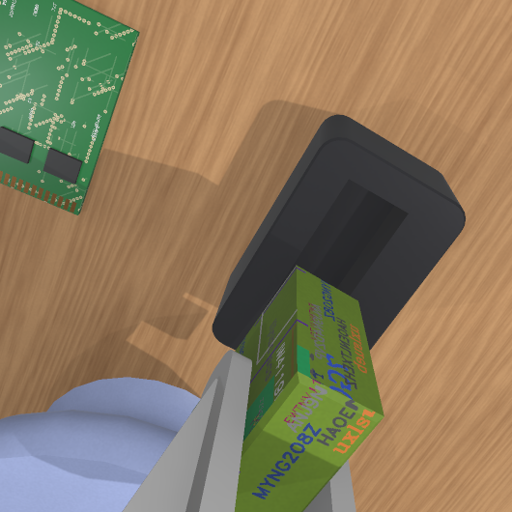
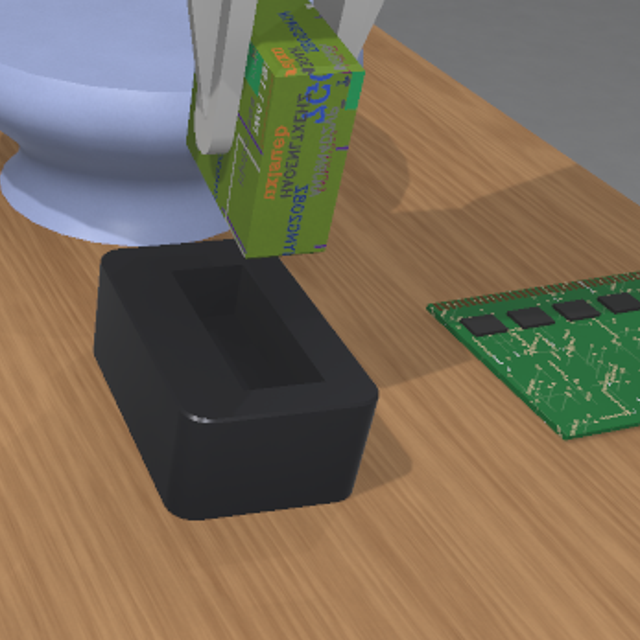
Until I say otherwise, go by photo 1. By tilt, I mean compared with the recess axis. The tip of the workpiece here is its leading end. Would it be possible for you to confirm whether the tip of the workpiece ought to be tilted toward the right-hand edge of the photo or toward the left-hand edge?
It ought to be tilted toward the right-hand edge.

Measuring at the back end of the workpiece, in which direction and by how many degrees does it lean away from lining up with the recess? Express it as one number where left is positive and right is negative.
-4°

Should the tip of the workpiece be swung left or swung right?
It should be swung right.

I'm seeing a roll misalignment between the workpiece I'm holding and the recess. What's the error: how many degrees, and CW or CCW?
3° CW

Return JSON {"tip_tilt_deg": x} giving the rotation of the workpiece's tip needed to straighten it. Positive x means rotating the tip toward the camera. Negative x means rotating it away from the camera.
{"tip_tilt_deg": 3}

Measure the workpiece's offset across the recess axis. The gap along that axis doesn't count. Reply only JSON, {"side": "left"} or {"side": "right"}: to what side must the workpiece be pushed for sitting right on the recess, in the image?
{"side": "right"}

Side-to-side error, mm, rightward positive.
-12.2 mm

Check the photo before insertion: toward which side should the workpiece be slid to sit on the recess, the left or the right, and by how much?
The right, 12.2 mm

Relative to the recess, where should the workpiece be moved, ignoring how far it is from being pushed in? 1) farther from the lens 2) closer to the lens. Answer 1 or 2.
2

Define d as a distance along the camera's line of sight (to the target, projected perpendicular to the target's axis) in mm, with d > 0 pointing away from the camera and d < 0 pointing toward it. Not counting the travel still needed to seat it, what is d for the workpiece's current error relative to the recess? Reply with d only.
13.9

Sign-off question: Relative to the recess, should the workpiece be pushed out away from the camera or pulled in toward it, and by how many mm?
In toward the camera, 13.9 mm
